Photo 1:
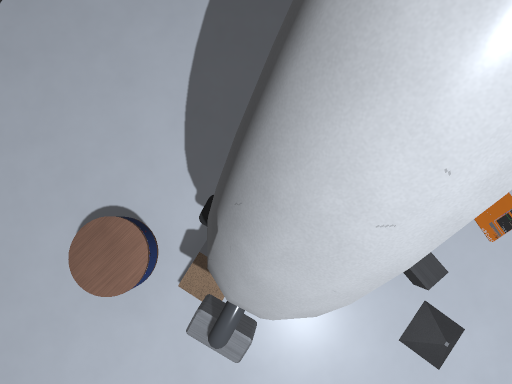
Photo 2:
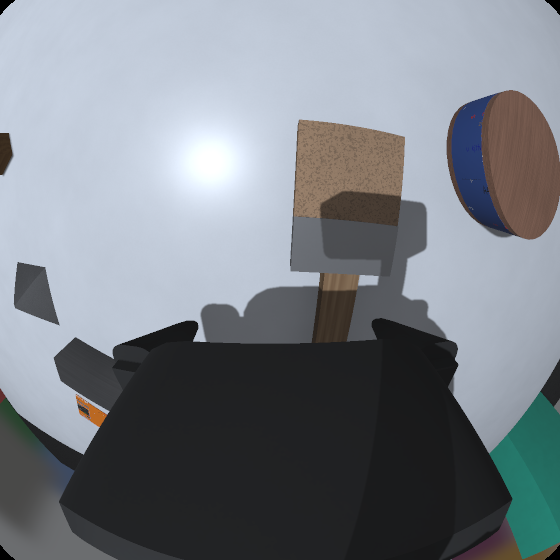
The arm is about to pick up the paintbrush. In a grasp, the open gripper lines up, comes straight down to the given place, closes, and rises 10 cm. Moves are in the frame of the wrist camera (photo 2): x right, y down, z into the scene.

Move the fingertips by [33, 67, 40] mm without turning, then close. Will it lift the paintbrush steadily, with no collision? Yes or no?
No

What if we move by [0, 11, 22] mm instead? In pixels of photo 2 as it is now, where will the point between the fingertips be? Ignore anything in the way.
[284, 337]
